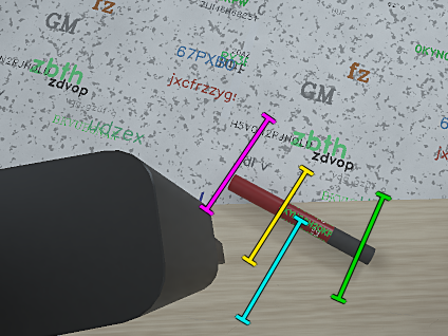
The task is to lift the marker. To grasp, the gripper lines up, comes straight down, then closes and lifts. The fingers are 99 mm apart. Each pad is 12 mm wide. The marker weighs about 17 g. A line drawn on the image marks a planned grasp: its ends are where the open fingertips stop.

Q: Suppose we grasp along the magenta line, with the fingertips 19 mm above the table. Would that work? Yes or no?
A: No
